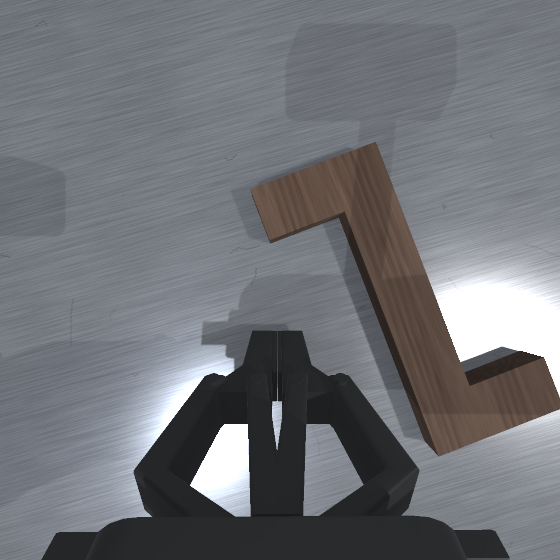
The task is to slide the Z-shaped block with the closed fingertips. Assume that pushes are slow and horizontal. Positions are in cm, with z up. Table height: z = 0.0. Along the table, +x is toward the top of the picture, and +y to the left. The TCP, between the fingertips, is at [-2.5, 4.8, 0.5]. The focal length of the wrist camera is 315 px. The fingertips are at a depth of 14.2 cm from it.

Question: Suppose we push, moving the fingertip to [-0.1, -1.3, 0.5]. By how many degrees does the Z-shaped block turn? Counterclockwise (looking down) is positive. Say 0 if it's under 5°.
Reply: 0
